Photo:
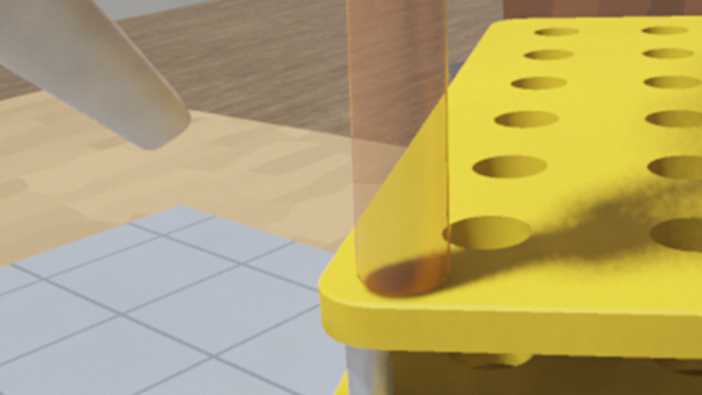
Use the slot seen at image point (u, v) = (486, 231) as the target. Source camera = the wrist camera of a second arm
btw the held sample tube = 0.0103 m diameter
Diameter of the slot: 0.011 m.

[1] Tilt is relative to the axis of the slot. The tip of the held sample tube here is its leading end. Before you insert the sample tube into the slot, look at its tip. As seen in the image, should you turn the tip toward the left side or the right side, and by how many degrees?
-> The right side, 2 degrees
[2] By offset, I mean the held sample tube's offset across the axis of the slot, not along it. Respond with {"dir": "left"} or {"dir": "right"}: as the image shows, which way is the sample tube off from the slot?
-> {"dir": "left"}
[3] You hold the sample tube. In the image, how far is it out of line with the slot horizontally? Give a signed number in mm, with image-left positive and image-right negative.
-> +9.8 mm
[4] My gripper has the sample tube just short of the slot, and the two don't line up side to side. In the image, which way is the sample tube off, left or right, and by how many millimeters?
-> Left, 9.8 mm
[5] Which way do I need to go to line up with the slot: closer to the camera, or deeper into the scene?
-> Deeper into the scene.
